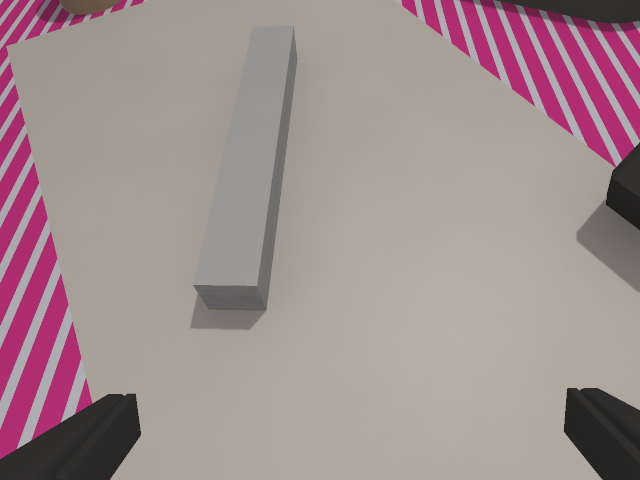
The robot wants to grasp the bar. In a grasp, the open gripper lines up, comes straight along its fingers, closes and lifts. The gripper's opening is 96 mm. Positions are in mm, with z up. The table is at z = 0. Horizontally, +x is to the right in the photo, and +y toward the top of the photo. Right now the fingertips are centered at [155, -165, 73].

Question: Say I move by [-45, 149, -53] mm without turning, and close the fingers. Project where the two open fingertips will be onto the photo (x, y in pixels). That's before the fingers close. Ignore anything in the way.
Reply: [162, 140] and [344, 132]

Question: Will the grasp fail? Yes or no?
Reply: No
